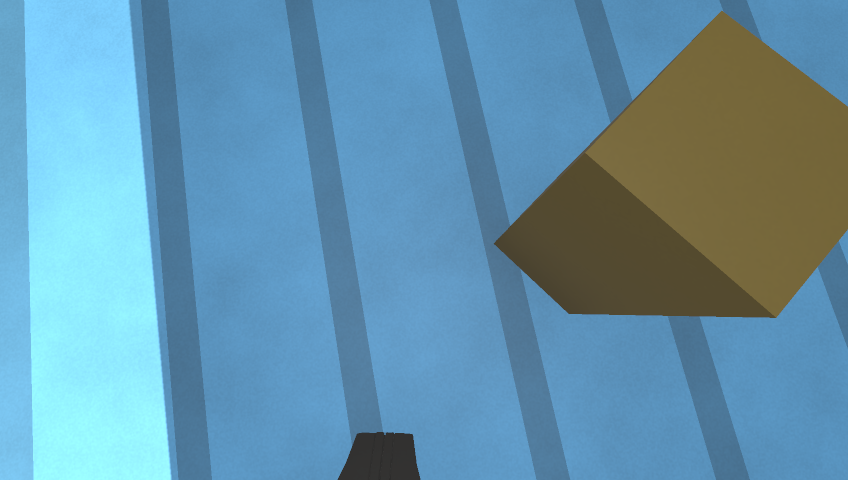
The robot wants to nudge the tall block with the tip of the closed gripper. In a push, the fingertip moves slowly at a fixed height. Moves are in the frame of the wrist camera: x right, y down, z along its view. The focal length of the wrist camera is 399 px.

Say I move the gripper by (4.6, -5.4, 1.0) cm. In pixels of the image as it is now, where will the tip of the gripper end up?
(550, 236)

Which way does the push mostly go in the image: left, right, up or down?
up

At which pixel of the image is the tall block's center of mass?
(617, 216)

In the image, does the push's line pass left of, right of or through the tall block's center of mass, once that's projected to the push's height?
Left of it

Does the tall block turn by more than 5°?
Yes
